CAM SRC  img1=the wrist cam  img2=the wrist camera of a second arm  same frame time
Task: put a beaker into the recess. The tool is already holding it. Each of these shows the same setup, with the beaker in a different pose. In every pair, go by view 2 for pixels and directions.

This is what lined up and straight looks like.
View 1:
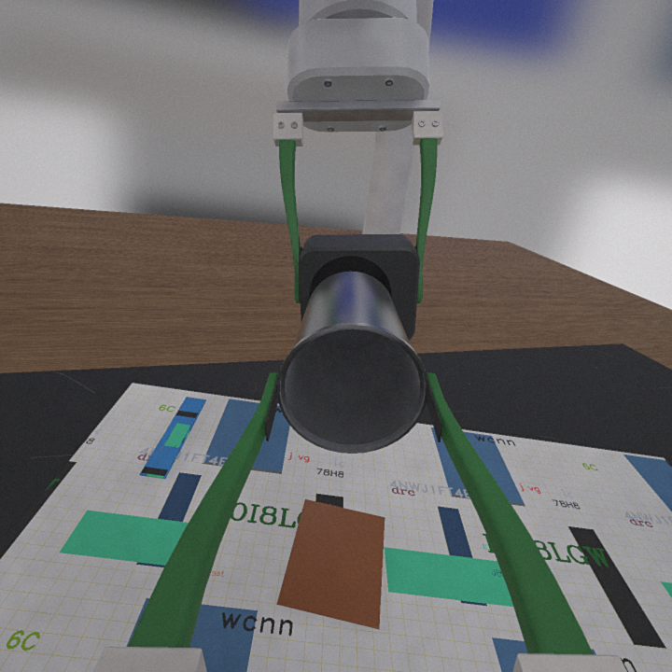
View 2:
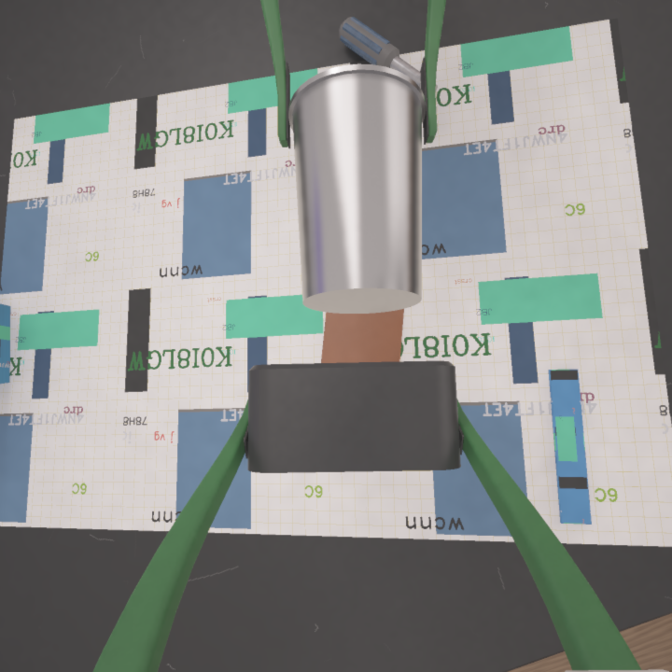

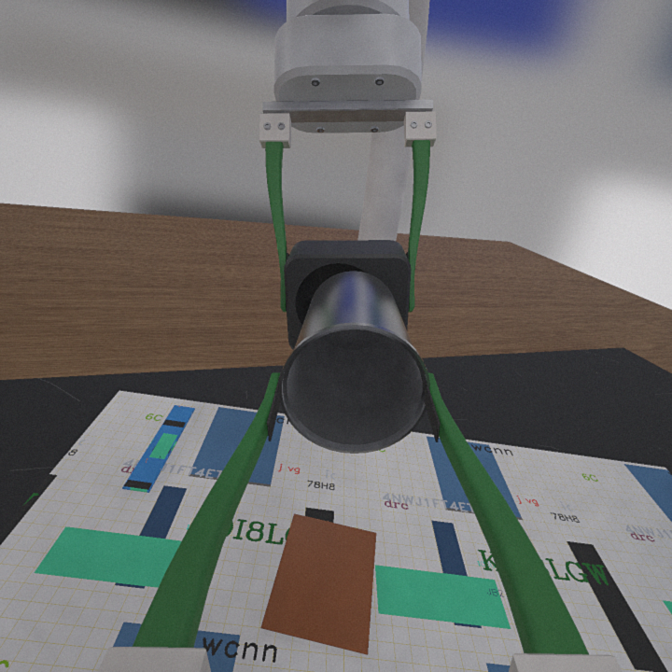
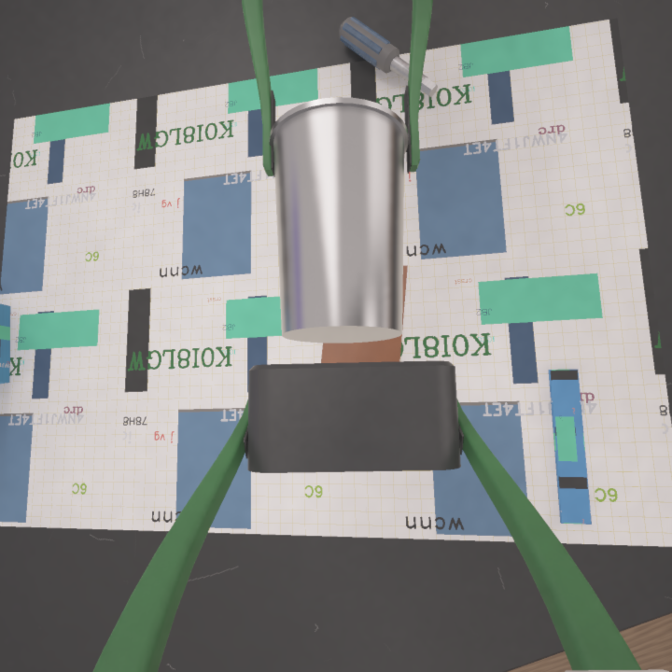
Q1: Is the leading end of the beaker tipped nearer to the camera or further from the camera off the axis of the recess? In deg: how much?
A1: 0 degrees
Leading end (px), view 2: (341, 335)

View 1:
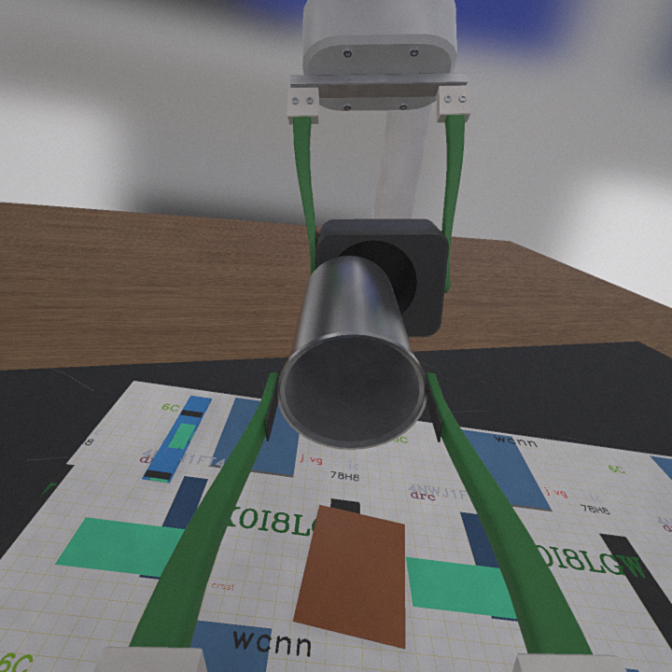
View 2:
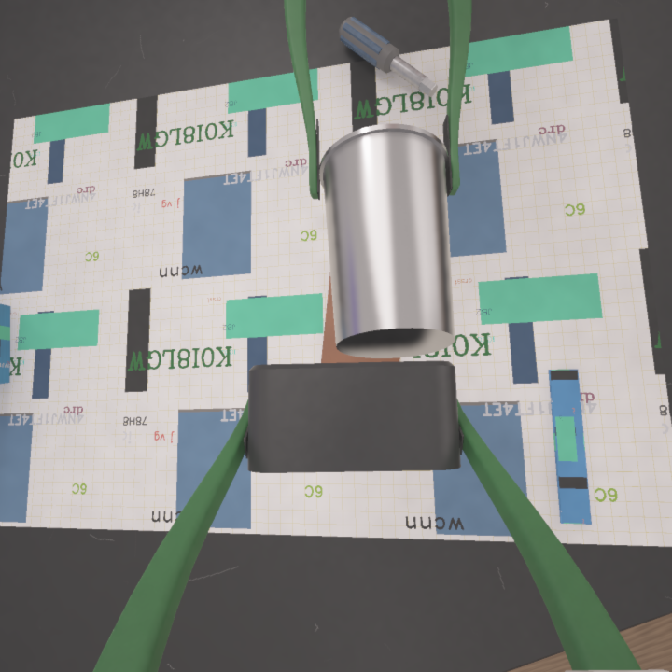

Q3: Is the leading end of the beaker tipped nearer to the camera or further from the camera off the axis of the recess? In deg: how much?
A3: Nearer, 8 degrees
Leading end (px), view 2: (394, 345)

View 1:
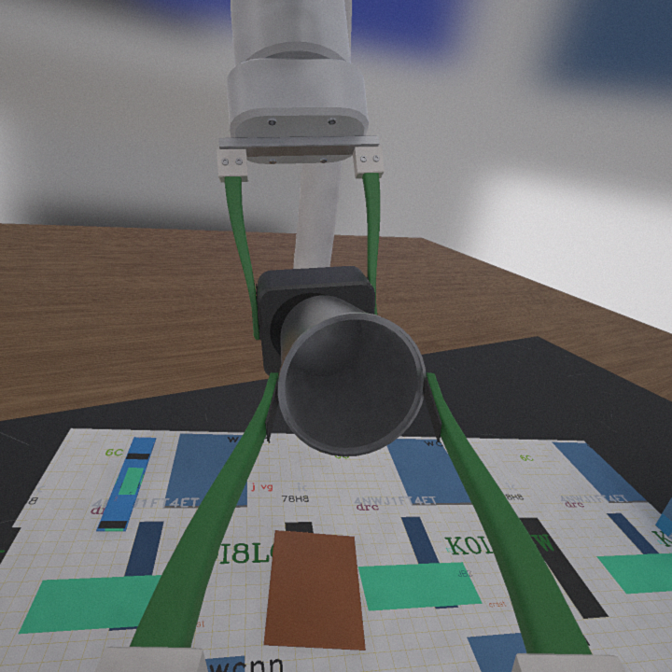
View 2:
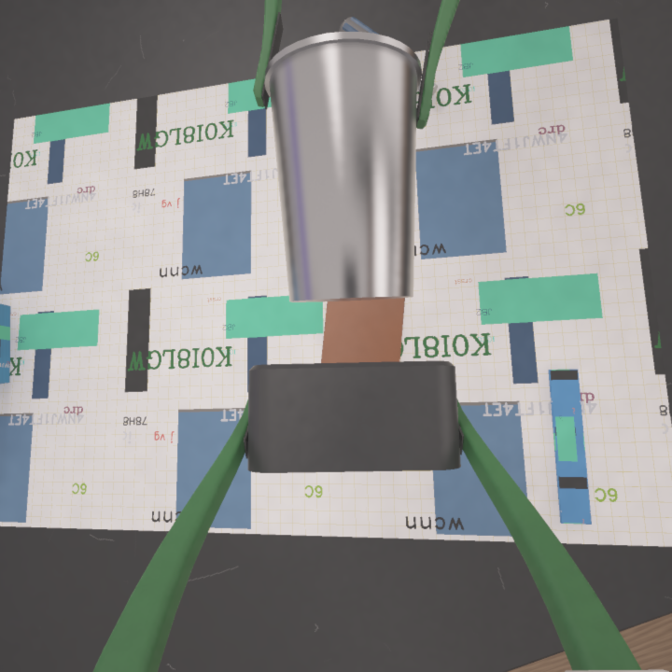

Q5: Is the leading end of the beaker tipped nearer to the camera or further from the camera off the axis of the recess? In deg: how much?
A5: Further, 11 degrees
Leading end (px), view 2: (351, 299)
